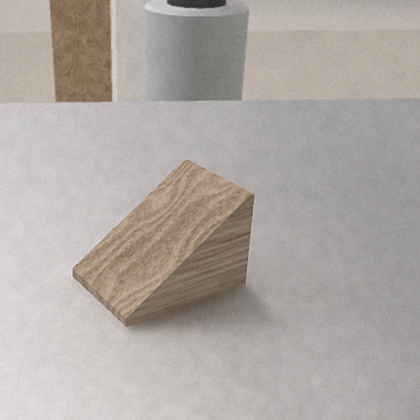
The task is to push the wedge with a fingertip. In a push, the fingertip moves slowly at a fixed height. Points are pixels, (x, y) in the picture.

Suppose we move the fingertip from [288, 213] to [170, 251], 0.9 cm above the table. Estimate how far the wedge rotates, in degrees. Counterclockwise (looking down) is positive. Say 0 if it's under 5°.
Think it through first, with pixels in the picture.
In the picture, it goes mostly left.
The center of mass is at [175, 245].
The push's line passes through the center of mass.
Pushing left, through the center of mass, slides it with almost no turn.
Answer: 0
